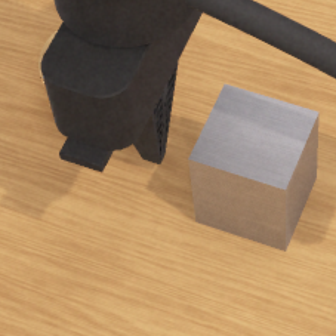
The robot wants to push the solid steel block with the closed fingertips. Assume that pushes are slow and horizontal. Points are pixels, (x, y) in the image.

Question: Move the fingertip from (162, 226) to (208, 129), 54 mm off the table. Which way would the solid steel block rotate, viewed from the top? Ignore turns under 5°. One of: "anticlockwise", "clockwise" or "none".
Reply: clockwise
